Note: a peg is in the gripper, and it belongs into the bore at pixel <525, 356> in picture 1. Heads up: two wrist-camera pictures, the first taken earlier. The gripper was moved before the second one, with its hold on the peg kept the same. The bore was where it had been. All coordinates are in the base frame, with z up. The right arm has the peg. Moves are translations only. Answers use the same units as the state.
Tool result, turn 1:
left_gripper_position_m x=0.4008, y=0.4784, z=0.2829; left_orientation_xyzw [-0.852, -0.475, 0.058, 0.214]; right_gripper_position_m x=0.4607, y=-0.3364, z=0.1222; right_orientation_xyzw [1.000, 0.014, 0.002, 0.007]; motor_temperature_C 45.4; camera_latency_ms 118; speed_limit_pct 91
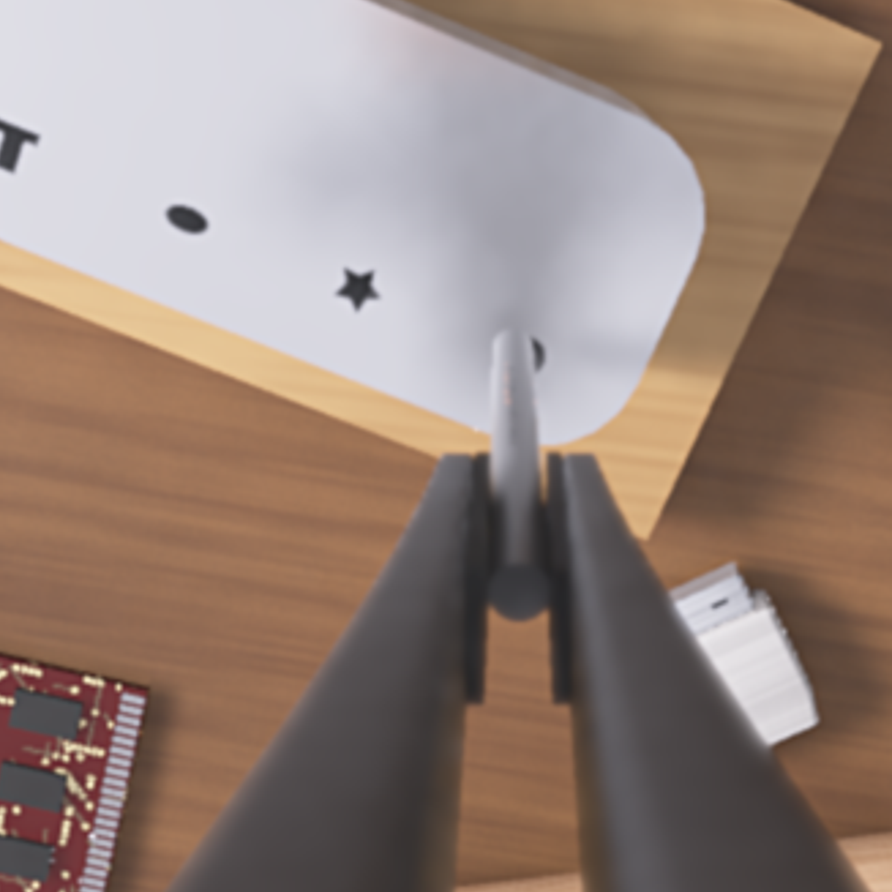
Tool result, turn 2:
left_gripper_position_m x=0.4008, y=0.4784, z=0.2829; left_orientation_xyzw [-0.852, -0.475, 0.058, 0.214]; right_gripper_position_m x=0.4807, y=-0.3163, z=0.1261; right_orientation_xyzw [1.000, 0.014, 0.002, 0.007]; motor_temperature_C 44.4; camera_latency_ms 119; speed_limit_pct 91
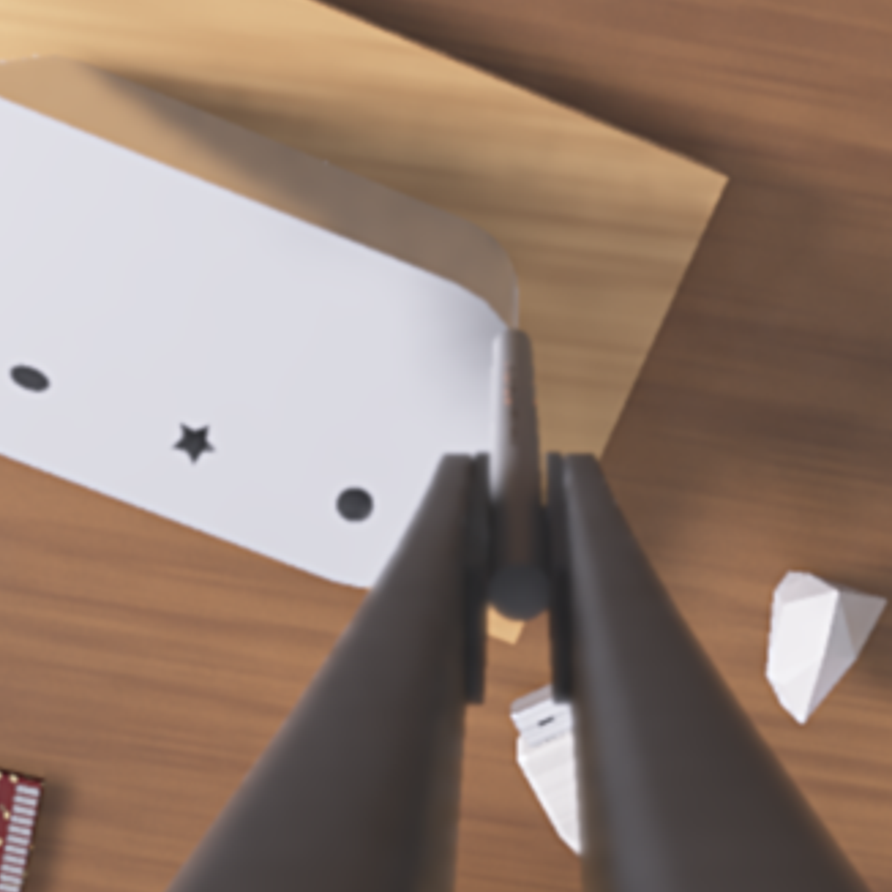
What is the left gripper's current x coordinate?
0.4008
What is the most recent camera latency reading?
119 ms
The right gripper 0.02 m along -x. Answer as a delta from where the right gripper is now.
x=-0.0200, y=0.0000, z=0.0000
